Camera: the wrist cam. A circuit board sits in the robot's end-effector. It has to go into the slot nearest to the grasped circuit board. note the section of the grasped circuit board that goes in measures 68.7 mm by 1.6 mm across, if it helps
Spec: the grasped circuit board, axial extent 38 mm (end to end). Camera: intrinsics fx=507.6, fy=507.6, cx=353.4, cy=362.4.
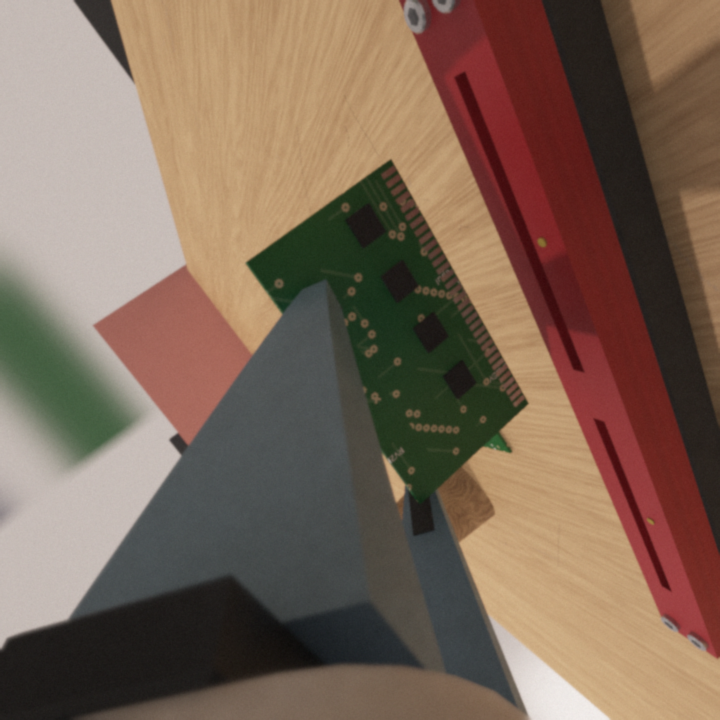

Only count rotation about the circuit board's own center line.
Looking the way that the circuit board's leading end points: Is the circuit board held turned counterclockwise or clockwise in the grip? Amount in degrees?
13° counterclockwise
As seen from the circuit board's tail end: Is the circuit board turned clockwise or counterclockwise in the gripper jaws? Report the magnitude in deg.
13° counterclockwise
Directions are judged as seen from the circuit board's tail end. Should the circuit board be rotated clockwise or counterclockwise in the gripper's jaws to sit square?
Clockwise
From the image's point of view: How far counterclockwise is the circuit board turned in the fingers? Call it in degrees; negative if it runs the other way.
13
